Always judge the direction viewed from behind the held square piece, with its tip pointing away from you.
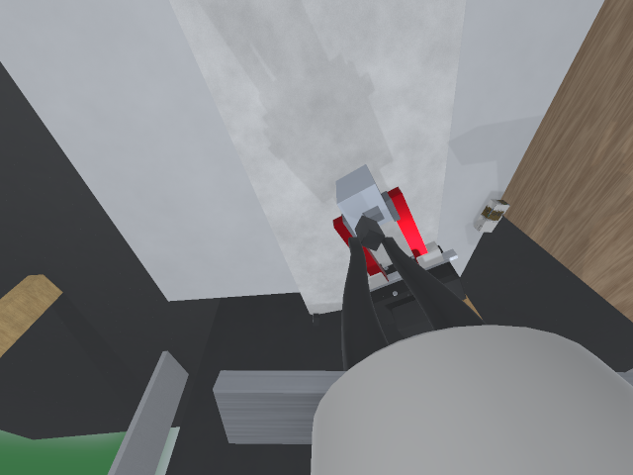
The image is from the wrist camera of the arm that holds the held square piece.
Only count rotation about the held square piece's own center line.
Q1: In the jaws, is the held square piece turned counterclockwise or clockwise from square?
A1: Clockwise
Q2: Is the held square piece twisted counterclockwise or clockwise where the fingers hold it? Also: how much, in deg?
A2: Clockwise, 23.1 degrees
